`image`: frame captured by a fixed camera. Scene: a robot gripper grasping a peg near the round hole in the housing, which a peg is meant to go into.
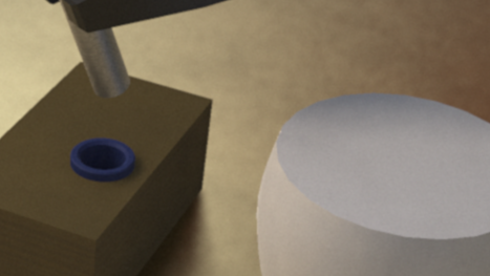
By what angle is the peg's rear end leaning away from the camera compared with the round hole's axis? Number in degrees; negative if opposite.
-11
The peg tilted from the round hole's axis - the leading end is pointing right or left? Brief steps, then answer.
Leading end at x=112, y=85
10 mm back along its center line: x=102, y=57
If it were straight, that would be at x=113, y=53
The difference has a component of 11.5 px left
At about 3.67 px/mm, that's 11.5 / 3.67 = 3.1 mm
Its rear end leans asin(3.1 / 10) = 18° that way, so its leading end points right
Answer: right
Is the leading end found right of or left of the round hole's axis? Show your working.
Leading end at x=112, y=85, round hole at x=102, y=155
Gap along the axis ≈ 24.1 mm
Pushed straight in, it lands at x=107, y=157
Its miss has a component of 5.1 px right
Scale that way ≈ 3.44 px/mm
Offset = 5.1 / 3.44 = 1.5 mm
Answer: right
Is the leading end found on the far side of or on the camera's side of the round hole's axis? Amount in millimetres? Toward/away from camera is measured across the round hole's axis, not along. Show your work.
Leading end at x=112, y=85, round hole at x=102, y=155
Gap along the axis ≈ 24.1 mm
Pushed straight in, it lands at x=107, y=157
Its miss has a component of 1.9 px towards the camera
Scale that way ≈ 1.92 px/mm
Offset = 1.9 / 1.92 = 1.0 mm
Answer: camera's side, 1.0 mm
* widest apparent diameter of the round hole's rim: 46 px
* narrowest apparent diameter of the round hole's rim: 26 px
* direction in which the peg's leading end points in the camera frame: [0.27, 0.63, 0.73]
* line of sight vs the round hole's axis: 56°
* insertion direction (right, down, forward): [-0.05, 0.77, 0.63]
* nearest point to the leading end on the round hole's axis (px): x=106, y=82
